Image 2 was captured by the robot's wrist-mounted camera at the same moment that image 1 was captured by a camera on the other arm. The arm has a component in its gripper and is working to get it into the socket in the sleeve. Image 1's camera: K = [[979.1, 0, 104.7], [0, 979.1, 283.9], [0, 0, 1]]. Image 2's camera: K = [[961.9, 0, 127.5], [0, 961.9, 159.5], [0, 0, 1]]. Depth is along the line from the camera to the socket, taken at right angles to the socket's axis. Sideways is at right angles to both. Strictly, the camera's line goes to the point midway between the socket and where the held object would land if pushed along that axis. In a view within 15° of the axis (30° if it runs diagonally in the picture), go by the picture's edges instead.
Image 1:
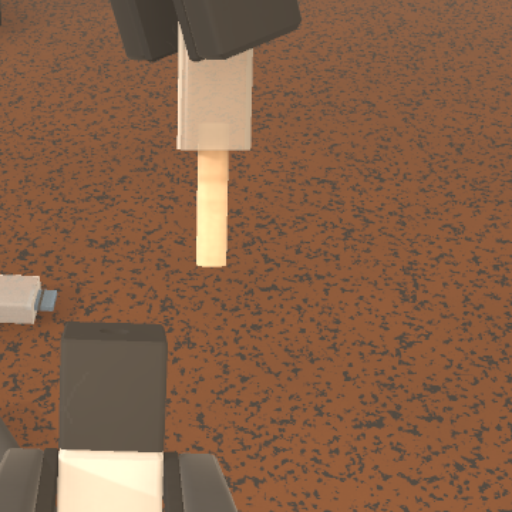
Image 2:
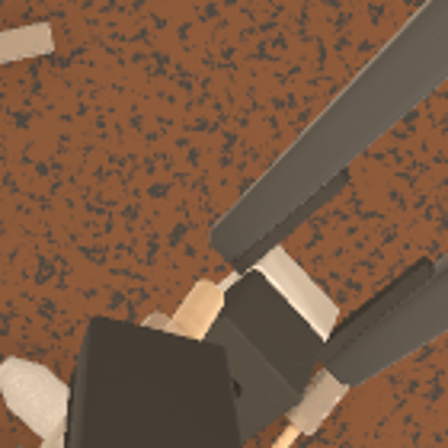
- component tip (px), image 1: [211, 265]
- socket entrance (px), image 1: [114, 331]
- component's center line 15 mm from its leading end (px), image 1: [213, 137]
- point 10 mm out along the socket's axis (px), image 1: [116, 257]
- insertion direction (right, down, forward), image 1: [-0.03, 0.99, 0.15]
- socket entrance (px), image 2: [226, 385]
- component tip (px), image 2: [210, 293]
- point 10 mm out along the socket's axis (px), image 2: [200, 430]
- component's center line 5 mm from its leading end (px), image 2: [195, 315]
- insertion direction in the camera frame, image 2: [0.38, -0.30, 0.88]
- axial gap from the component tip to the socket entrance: 11 mm
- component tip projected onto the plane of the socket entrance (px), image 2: [239, 252]
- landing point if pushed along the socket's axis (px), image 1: [207, 356]
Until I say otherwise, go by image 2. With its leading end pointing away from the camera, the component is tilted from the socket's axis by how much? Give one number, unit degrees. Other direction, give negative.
-1
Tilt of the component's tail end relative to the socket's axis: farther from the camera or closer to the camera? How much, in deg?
1° farther
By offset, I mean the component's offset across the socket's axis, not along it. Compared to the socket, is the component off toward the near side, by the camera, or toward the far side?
Toward the near side, 16 mm.
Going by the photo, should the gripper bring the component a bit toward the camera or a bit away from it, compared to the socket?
A bit away from the camera, 16 mm.
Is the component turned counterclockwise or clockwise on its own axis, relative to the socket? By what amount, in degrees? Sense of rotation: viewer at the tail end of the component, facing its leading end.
Hard to tell from this view: somewhere between 21° clockwise and 10° counterclockwise. A closer look or another angle would help.
